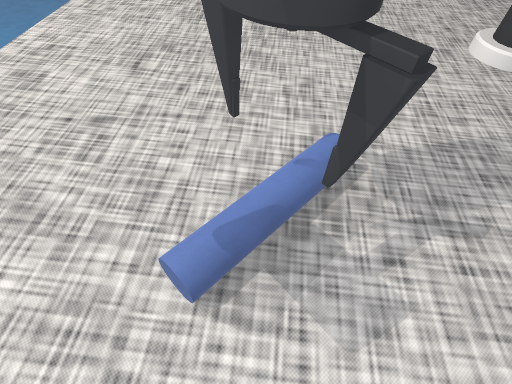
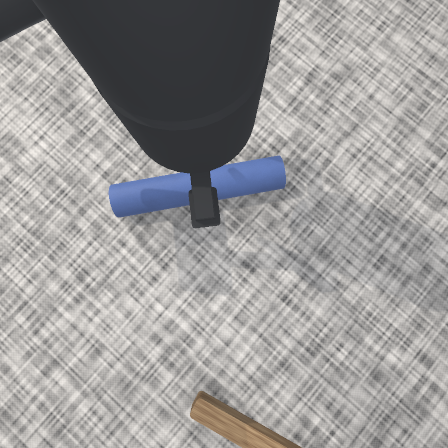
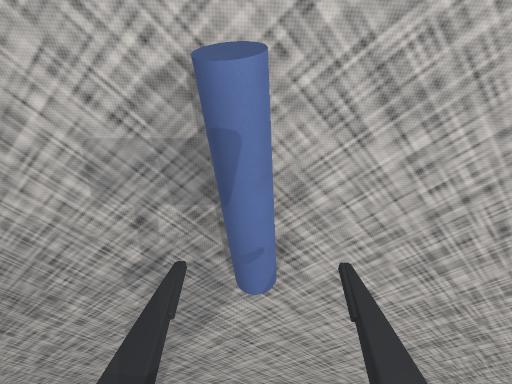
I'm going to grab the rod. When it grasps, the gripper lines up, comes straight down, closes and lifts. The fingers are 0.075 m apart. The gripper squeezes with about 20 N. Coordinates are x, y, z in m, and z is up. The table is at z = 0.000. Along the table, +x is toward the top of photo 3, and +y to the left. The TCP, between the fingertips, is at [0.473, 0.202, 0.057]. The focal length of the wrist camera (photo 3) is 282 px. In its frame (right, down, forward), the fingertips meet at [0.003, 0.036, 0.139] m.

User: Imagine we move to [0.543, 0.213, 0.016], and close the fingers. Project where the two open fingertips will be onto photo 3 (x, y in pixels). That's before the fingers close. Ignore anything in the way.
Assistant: [157, 93] and [323, 92]

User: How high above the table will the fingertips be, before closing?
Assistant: 0.016 m

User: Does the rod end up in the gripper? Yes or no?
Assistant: Yes
